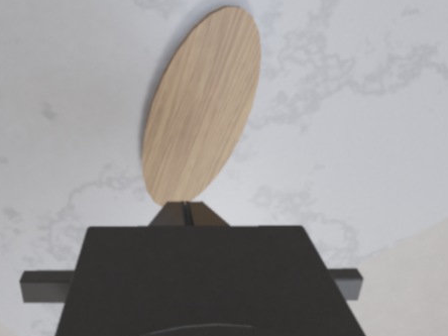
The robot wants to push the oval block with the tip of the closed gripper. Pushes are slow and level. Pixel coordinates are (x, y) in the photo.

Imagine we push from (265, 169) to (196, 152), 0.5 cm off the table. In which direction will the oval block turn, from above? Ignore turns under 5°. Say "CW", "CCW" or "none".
CW

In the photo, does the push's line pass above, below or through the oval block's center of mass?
Below it

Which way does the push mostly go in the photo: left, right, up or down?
left
